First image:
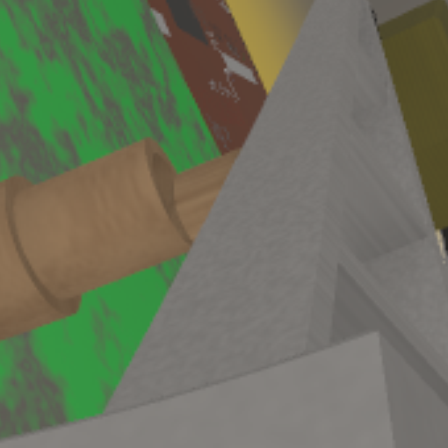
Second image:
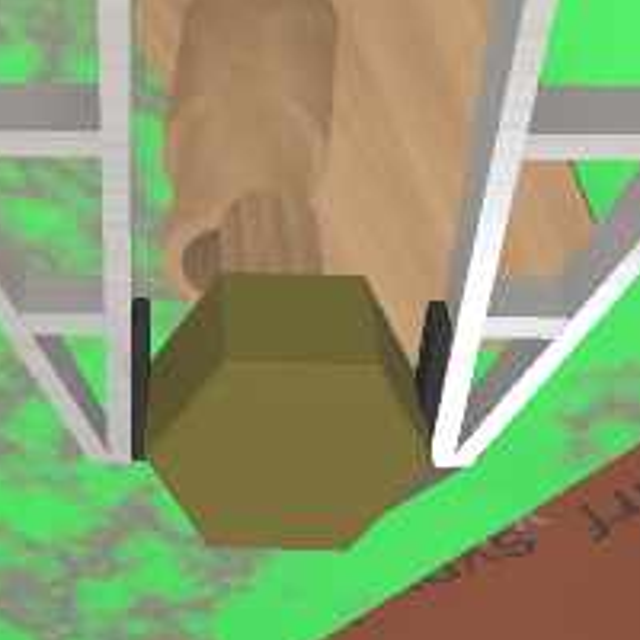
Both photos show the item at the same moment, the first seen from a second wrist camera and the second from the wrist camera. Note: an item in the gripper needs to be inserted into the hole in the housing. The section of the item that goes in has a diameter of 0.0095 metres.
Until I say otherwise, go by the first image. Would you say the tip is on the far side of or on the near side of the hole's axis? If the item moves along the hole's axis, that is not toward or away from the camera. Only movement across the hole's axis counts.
near side

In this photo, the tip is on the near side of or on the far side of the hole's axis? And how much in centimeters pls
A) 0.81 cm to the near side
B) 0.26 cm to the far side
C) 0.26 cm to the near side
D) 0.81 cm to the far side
A

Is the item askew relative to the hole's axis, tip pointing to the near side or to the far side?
far side

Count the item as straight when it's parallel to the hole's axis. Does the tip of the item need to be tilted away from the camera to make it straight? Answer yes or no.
no
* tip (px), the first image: (182, 217)
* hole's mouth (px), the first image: (172, 192)
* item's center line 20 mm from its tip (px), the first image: (349, 150)
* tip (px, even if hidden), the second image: (267, 220)
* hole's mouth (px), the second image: (231, 265)
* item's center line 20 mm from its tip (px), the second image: (279, 348)
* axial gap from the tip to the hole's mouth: 0.18 cm
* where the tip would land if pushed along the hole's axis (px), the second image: (268, 208)
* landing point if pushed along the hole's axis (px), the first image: (168, 223)
